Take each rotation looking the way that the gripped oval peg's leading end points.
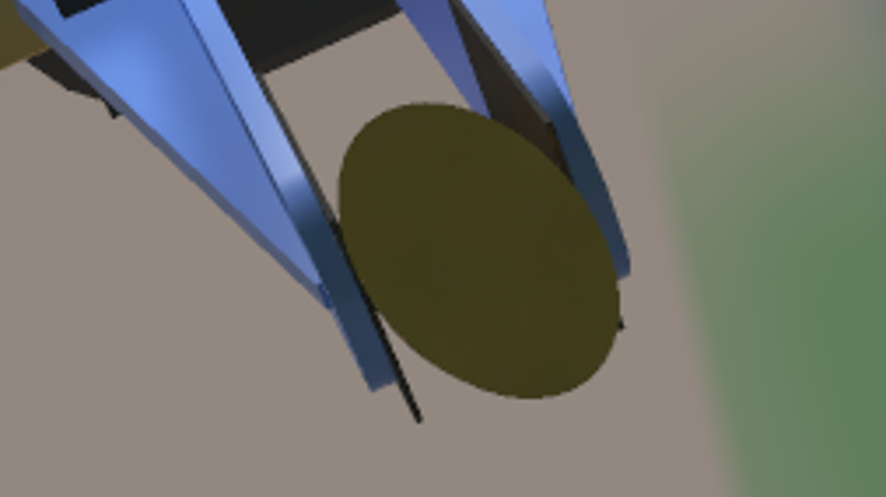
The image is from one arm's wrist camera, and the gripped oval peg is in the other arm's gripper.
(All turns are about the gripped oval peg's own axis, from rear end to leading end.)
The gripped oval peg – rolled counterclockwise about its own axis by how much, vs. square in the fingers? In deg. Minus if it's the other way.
-17
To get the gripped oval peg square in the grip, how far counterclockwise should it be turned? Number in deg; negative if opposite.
+17
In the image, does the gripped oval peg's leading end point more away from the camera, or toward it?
Toward
